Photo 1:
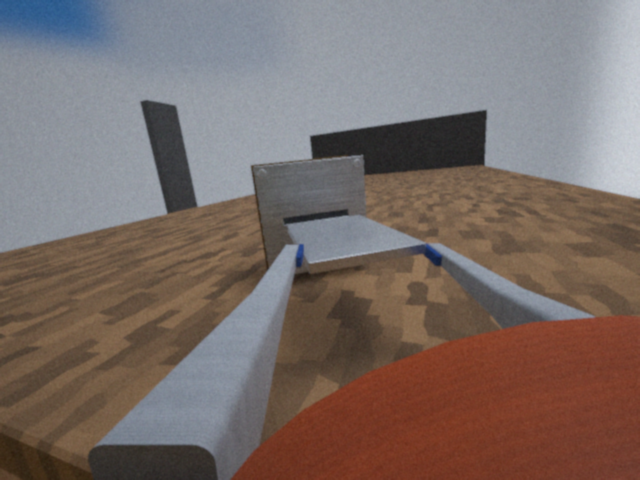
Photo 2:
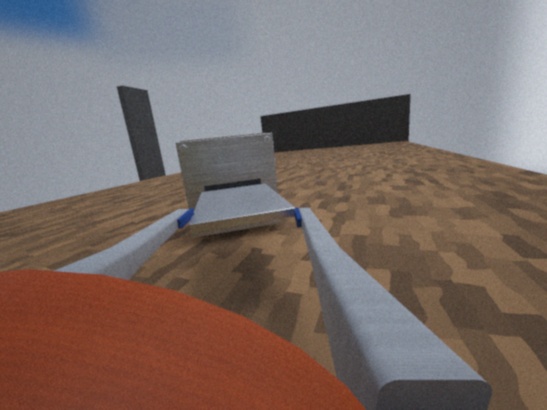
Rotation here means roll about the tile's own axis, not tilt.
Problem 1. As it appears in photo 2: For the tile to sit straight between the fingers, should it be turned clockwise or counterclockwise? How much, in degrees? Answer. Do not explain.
Clockwise, 5.3 deg
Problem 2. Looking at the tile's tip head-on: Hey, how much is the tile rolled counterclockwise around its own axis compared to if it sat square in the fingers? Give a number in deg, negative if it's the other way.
-5.3
